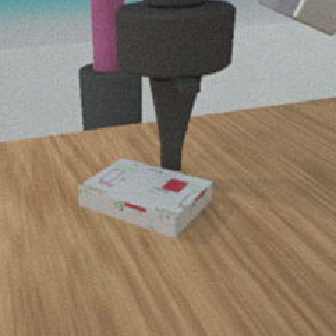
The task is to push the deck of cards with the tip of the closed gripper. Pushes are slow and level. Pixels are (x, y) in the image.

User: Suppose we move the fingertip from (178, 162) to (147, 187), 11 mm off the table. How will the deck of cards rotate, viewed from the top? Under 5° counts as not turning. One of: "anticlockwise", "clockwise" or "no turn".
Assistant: no turn
